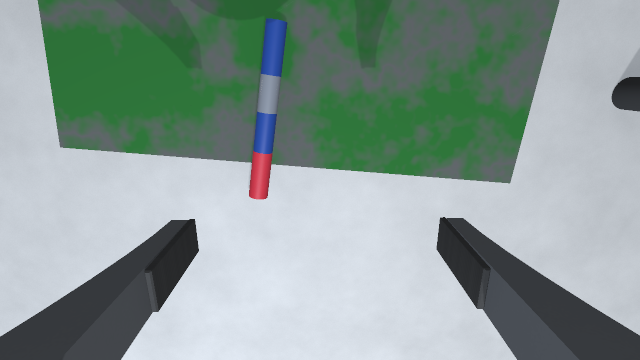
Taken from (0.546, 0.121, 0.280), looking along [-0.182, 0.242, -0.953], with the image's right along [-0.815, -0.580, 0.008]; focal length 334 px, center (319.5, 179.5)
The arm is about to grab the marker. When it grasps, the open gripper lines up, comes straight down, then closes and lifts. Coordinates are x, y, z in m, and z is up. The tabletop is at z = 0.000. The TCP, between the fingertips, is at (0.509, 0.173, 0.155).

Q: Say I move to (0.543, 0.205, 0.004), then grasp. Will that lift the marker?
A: Yes

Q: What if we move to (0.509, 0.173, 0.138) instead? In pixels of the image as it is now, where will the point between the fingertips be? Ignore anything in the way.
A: (317, 217)

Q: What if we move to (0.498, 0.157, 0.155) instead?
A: (362, 218)

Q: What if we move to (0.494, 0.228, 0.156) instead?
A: (275, 340)
